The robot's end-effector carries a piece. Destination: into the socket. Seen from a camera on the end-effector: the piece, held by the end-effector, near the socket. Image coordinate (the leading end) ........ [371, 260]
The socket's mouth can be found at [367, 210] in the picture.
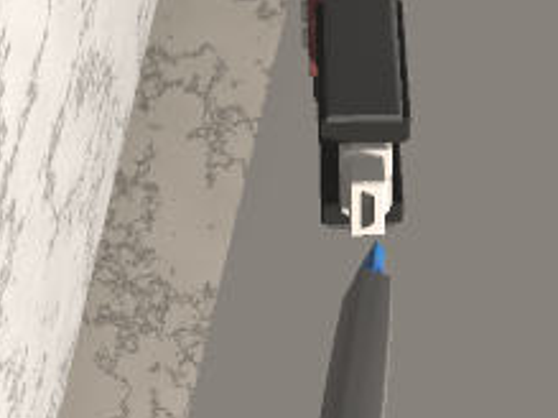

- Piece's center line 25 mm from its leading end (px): [354, 388]
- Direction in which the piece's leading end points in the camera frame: [0.11, -0.81, 0.58]
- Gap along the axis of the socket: 28.1 mm
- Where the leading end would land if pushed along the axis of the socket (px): [364, 141]
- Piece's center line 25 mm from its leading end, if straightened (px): [378, 387]
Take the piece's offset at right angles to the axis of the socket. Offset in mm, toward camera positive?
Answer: 16.2 mm
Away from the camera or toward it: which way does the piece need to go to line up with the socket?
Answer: away
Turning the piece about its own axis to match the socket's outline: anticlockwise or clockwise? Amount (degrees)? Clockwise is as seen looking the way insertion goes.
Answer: Anticlockwise, 21 degrees
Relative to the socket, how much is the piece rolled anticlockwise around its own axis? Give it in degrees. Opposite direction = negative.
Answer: -21
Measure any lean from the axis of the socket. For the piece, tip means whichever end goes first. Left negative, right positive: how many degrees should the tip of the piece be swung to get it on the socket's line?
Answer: -8°
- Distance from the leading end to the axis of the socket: 16.2 mm
